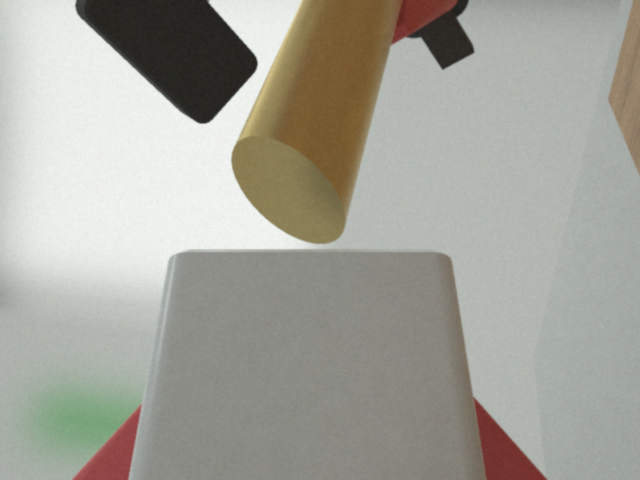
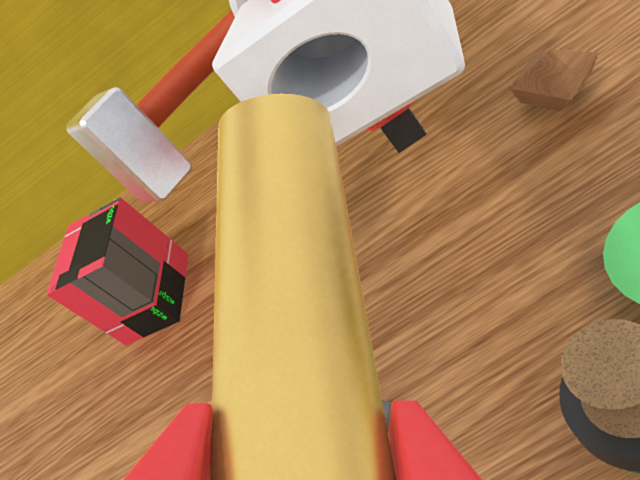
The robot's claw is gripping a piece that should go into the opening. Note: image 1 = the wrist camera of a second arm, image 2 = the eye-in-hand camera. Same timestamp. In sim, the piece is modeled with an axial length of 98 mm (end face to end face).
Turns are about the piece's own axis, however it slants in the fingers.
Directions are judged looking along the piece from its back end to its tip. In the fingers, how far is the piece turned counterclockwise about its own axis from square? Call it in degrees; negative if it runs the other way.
3
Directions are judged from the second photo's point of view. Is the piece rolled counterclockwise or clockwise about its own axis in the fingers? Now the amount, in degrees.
3° counterclockwise
